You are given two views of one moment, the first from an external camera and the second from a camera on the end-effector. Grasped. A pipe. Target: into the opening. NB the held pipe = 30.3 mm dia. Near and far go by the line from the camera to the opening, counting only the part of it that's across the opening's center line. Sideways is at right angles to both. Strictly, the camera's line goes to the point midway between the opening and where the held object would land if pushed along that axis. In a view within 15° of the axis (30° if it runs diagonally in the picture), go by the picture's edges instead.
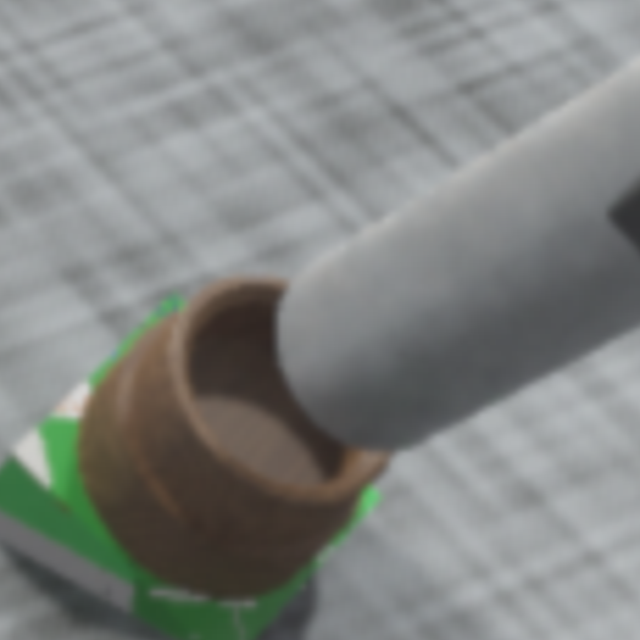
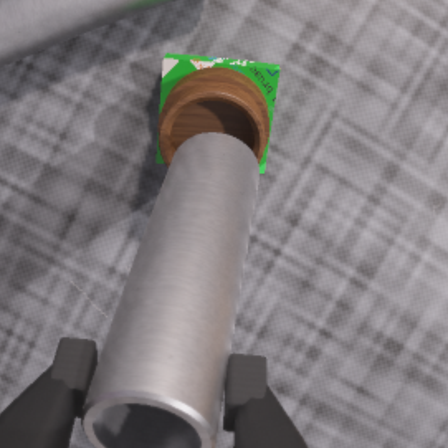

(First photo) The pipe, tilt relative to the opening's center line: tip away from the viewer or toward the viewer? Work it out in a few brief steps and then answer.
If it were straight, the pipe would be seen about 42° from end-on
It's seen about 38° from end-on
Its back end leans 42 - 38 = 4° toward the viewer, so its tip points away from the viewer
=> Away

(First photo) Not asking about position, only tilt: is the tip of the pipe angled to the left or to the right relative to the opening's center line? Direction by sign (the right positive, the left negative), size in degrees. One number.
-9
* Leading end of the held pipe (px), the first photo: [366, 353]
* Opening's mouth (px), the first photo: [286, 386]
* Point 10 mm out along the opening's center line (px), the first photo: [317, 354]
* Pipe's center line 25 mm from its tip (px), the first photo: [460, 299]
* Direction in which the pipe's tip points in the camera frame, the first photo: [-0.41, 0.44, 0.80]
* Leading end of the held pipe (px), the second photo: [215, 171]
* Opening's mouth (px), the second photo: [211, 142]
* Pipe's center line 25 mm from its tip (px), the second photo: [203, 212]
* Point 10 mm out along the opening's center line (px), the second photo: [210, 152]
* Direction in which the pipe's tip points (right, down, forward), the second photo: [0.08, -0.75, 0.66]
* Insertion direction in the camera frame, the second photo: [-0.02, -0.65, 0.76]
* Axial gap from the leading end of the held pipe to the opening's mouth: 14.9 mm
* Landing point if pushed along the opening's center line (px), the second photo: [217, 155]
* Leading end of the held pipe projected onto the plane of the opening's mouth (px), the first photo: [319, 400]

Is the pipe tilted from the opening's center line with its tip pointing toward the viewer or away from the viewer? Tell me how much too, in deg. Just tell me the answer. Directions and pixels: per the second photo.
Toward, 9 degrees

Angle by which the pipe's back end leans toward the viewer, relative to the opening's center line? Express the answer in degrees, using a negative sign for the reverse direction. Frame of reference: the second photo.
-9

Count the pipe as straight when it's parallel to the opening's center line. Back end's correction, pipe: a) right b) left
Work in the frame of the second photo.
a

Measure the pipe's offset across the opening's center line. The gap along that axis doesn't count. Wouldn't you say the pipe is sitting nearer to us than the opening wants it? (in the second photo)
No

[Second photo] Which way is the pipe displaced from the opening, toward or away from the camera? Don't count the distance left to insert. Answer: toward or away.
away
